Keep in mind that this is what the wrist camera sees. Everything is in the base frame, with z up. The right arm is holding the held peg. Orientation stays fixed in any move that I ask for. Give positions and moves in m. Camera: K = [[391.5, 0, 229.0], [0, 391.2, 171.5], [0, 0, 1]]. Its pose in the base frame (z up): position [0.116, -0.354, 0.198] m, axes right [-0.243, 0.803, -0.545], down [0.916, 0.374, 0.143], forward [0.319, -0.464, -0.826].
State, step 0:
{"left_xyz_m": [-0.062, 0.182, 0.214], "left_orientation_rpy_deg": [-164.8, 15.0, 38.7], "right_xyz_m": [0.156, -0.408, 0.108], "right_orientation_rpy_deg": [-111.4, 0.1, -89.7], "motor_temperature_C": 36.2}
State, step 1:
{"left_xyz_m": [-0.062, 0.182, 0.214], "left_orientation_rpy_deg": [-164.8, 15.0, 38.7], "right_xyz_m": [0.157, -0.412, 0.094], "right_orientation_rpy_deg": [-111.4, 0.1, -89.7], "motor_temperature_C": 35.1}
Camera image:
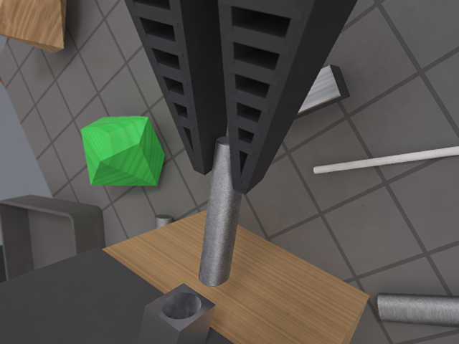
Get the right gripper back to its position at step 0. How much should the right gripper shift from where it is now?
[-0.001, 0.004, 0.014]
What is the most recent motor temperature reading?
35.1 C
